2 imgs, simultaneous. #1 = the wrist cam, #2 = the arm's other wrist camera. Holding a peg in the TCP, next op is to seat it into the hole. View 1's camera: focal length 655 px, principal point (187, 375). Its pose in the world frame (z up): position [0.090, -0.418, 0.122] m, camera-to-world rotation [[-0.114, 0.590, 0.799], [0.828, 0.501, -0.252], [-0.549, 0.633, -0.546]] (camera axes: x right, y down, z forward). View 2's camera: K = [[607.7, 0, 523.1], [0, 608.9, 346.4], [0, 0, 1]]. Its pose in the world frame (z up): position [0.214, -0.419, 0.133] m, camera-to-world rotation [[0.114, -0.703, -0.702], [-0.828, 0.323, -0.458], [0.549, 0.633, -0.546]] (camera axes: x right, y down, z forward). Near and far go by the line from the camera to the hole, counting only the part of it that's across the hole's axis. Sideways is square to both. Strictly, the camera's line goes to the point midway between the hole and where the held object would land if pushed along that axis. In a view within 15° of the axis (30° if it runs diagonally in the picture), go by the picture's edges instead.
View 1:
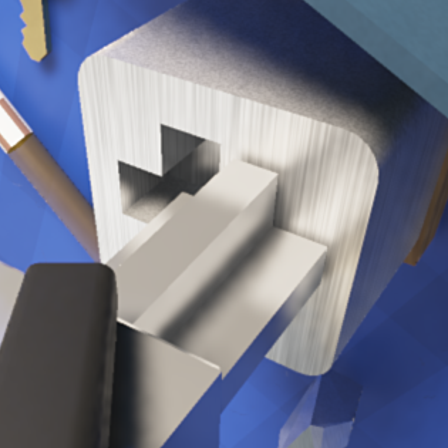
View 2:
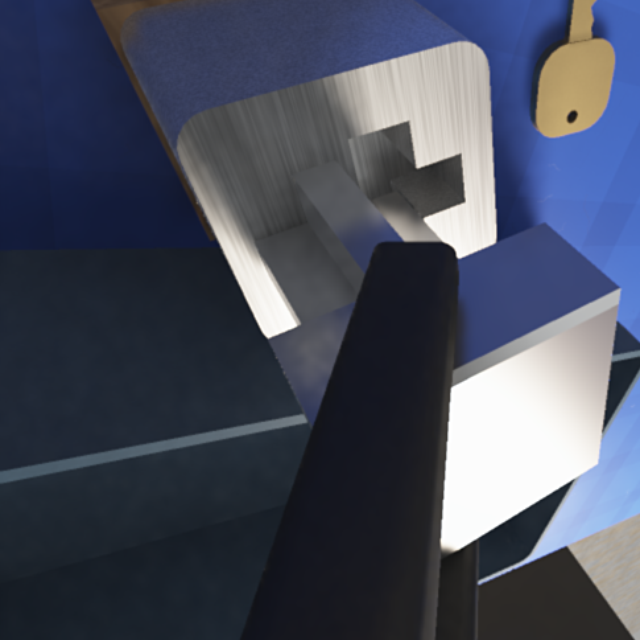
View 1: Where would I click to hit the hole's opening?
(189, 214)
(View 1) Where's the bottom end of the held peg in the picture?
(250, 237)
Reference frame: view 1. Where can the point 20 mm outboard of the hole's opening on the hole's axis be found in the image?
(110, 287)
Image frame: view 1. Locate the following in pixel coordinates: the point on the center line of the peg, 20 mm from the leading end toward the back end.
(174, 319)
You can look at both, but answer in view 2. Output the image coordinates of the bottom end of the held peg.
(333, 232)
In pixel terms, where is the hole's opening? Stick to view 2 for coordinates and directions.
(393, 204)
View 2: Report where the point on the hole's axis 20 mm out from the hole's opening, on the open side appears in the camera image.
(451, 271)
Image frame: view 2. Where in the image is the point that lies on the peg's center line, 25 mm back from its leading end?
(400, 323)
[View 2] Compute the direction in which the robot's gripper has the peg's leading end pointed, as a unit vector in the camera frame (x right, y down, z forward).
[-0.55, -0.61, 0.57]
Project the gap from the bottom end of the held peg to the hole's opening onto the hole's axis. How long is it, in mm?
1 mm
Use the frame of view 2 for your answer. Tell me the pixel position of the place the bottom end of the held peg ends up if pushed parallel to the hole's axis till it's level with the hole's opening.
(332, 230)
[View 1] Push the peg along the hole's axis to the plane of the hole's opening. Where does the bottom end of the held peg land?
(252, 235)
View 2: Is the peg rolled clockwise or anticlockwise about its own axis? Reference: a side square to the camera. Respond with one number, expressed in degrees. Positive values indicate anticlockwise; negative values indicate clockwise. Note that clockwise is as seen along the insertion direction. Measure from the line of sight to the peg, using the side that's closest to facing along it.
-16.2
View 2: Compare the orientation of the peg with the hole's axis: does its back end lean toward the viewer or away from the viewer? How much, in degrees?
1.8° toward
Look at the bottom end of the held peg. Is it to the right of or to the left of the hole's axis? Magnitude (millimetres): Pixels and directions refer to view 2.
11 mm left
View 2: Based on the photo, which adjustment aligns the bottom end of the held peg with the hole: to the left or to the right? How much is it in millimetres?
11 mm right
